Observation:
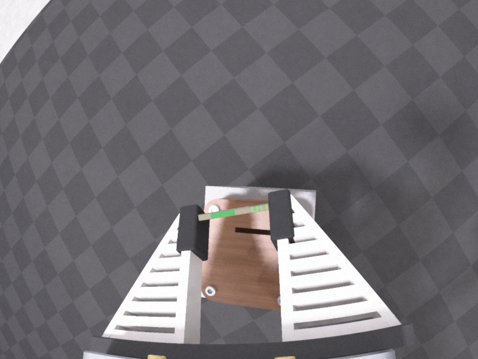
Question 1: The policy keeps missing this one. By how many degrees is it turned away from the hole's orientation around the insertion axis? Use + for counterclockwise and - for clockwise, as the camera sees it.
13°
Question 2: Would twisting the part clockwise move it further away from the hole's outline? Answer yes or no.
No
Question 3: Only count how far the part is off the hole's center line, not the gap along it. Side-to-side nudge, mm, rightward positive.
6 mm
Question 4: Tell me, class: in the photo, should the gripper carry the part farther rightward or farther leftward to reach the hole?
It should carry it farther rightward.
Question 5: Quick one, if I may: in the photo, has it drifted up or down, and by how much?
Up, 11 mm
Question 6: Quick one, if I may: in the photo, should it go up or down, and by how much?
Down, 11 mm
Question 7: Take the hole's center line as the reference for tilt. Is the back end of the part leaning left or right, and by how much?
Right, 7°
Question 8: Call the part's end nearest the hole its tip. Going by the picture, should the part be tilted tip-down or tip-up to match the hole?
tip-up
